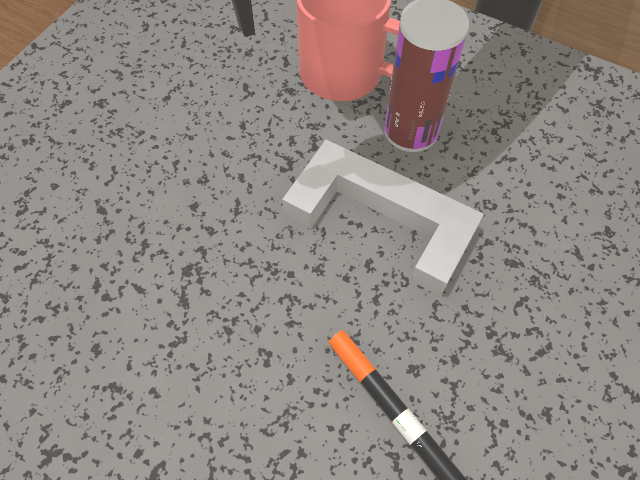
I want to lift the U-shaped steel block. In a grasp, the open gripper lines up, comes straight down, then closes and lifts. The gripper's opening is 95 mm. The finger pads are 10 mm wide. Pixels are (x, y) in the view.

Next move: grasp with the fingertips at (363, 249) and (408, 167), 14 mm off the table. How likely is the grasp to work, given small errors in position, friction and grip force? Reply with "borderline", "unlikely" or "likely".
borderline

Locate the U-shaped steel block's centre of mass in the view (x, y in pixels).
(385, 206)
